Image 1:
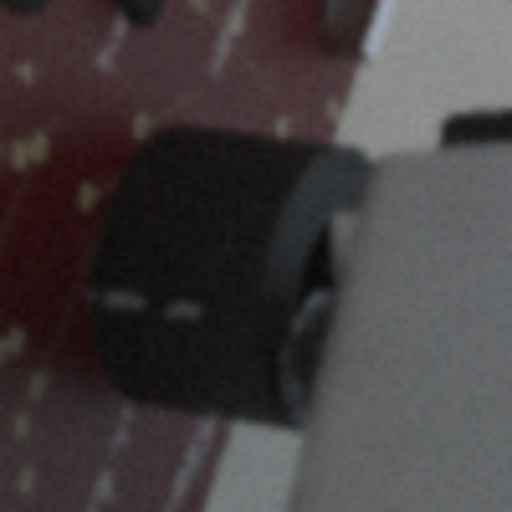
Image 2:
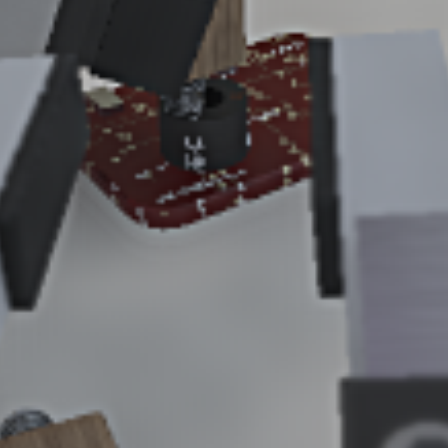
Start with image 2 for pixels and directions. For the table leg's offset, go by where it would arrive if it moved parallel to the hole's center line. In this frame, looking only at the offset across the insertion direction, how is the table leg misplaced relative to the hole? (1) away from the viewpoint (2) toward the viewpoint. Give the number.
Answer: 2

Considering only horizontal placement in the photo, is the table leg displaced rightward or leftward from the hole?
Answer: It's displaced leftward.
